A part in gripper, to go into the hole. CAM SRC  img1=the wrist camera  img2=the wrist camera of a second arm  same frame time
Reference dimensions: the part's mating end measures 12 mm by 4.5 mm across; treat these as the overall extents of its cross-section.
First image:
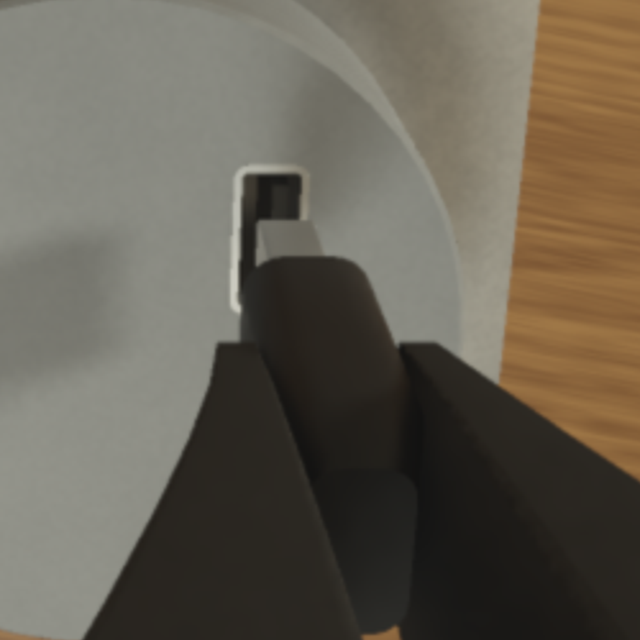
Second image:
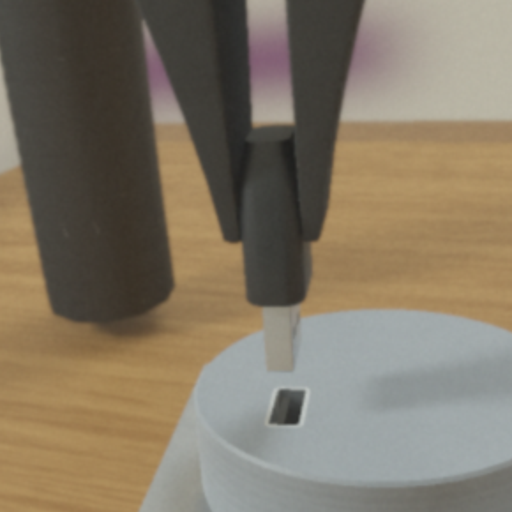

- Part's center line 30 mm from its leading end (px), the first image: [338, 487]
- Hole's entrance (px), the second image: [288, 406]
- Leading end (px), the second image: [284, 356]

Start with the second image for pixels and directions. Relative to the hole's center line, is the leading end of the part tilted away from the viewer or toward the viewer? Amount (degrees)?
0.0 deg
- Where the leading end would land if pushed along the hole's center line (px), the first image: [269, 240]
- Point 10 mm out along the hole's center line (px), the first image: [283, 289]
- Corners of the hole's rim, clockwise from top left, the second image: [277, 388], [306, 389], [299, 425], [267, 425]
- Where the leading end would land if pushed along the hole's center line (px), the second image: [287, 406]
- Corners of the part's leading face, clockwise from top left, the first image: [257, 218], [314, 218], [306, 353], [251, 353]
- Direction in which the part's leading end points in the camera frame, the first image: [0.00, -0.36, 0.93]
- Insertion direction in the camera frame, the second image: [0.09, 0.92, 0.37]

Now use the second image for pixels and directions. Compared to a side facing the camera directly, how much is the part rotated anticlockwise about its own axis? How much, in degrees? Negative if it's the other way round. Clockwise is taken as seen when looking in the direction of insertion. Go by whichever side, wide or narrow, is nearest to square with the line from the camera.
-8.5

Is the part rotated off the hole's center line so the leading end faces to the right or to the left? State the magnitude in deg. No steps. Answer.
Left, 0.1 deg
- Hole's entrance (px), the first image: [269, 240]
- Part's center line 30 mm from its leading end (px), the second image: [273, 179]
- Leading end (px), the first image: [282, 286]
